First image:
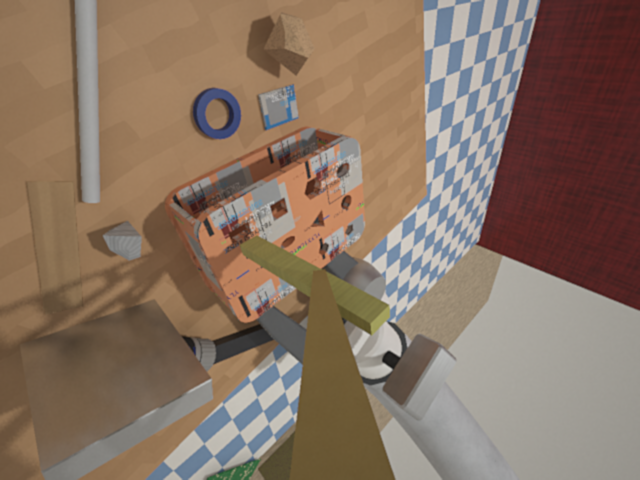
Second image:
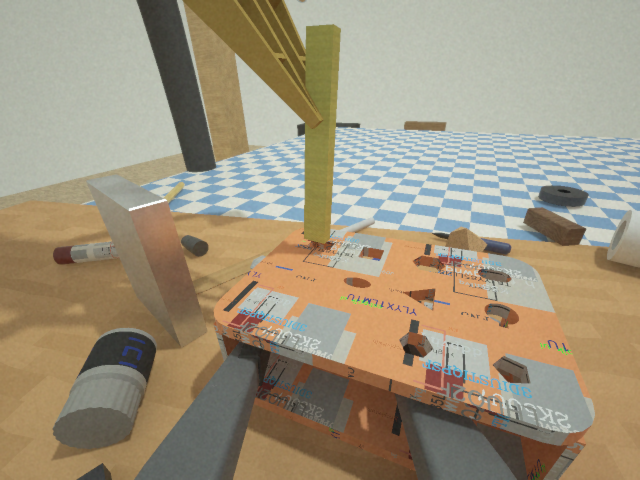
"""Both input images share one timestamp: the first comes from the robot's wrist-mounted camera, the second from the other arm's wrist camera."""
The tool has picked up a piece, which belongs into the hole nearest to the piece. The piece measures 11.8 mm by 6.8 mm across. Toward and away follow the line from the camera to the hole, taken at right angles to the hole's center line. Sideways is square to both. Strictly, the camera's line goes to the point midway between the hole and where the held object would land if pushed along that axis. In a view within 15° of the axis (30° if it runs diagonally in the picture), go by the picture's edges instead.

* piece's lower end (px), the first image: (250, 245)
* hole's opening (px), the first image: (240, 233)
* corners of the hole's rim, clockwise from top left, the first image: (227, 233), (247, 221), (252, 232), (232, 244)
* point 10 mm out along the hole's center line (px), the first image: (250, 239)
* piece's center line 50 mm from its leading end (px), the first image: (309, 279)
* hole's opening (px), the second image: (321, 244)
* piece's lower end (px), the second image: (317, 238)
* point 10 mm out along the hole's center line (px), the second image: (320, 228)
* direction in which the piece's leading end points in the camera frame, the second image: [-0.04, 0.90, 0.43]
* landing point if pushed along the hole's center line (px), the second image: (317, 249)
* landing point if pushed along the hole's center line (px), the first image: (243, 240)
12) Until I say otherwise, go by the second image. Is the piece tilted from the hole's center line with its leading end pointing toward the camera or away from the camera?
toward
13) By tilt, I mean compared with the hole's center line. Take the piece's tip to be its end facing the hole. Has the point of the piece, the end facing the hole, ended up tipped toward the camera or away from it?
Toward the camera
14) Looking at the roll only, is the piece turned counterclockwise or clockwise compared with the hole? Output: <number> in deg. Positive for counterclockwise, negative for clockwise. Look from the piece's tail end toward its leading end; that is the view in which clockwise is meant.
-4
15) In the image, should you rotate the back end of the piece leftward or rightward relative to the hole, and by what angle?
Leftward, 4°
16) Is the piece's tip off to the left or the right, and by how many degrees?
The left, 4°
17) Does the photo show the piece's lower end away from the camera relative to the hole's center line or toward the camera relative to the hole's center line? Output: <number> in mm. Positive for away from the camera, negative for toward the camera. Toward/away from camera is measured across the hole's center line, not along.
-5.4
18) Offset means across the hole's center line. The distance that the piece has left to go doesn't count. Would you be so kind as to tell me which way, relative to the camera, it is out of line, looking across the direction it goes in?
Toward the camera
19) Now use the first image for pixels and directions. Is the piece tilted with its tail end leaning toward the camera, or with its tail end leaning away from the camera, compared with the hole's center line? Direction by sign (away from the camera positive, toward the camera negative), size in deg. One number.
-3
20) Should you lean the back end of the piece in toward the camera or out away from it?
away
